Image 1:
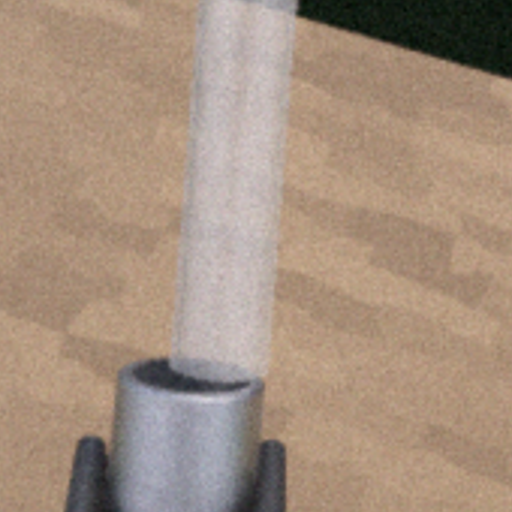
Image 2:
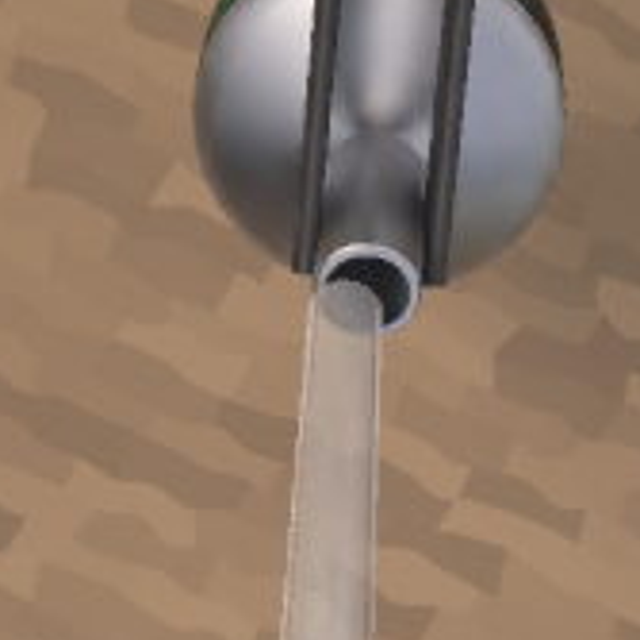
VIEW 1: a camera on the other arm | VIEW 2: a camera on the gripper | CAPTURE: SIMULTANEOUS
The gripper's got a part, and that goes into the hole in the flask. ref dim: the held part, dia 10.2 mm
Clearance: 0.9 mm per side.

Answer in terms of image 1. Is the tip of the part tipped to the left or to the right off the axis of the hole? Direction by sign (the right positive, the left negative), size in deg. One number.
1
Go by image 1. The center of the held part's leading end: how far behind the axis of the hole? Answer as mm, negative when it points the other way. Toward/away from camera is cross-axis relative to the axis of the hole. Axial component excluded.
3.2
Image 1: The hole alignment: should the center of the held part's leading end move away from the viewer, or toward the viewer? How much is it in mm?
toward, 3.2 mm
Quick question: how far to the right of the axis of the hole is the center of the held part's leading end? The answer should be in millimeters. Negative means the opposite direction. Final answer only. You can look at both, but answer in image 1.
2.7
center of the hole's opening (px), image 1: (191, 376)
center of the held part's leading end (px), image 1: (219, 367)
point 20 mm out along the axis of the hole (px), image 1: (210, 179)
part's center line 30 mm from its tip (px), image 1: (241, 79)
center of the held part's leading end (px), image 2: (345, 311)
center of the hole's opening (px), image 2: (367, 293)
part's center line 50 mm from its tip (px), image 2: (331, 552)
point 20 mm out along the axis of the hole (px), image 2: (360, 380)
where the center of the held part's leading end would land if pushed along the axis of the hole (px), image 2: (345, 310)
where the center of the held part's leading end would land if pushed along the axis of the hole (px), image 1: (218, 369)
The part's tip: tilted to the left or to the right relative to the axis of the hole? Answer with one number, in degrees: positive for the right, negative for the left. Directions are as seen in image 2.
-1
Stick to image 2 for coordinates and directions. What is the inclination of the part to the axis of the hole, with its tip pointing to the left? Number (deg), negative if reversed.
1
